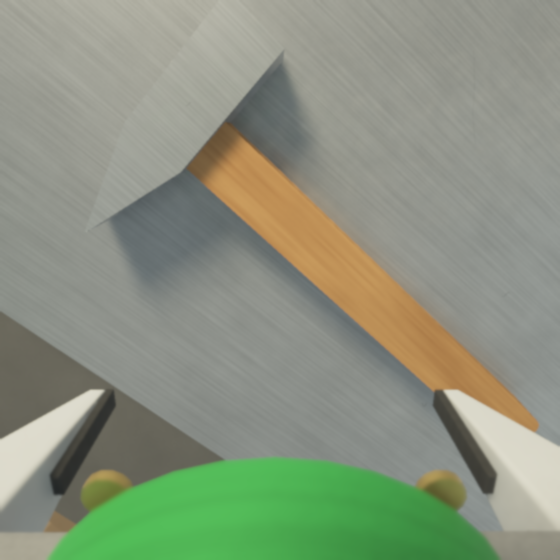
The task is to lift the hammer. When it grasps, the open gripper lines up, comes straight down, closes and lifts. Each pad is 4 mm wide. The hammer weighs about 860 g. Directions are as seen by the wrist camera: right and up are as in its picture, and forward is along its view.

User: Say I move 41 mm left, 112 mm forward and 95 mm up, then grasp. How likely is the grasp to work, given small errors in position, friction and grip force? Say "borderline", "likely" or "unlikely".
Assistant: borderline
